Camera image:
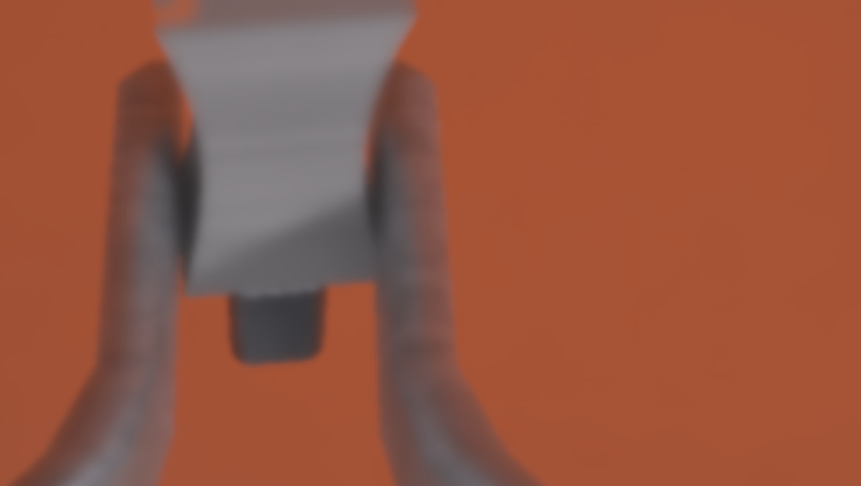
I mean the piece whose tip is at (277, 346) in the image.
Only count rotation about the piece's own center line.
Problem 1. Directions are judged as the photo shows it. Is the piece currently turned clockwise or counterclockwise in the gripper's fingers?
counterclockwise
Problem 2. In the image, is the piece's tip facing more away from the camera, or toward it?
away
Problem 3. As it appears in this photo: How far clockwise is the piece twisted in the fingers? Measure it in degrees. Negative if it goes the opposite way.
-5.7
